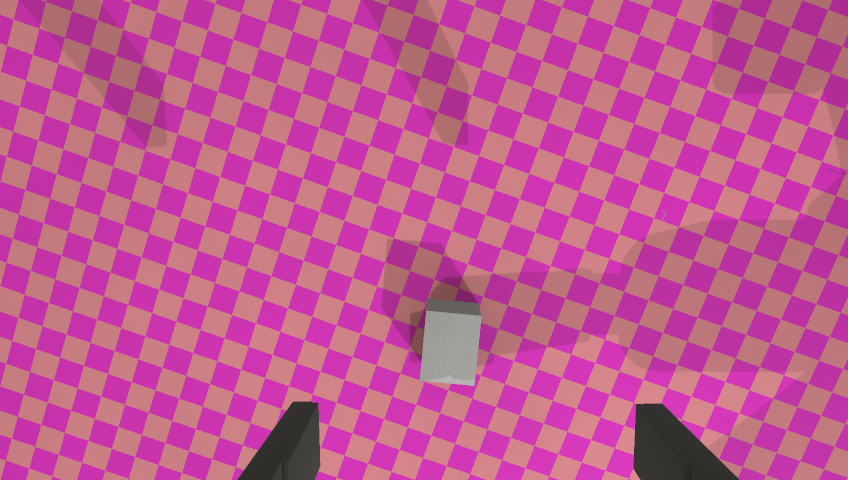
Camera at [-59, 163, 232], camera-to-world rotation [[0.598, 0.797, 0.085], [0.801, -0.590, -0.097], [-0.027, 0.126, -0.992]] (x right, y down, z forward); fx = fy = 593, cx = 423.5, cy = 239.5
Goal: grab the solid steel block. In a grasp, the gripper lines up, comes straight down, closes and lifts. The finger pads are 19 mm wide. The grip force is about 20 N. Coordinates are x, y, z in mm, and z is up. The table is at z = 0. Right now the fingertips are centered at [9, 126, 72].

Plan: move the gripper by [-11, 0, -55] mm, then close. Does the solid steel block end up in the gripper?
Yes.

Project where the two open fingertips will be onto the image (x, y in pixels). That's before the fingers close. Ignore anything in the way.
[331, 346] and [568, 346]
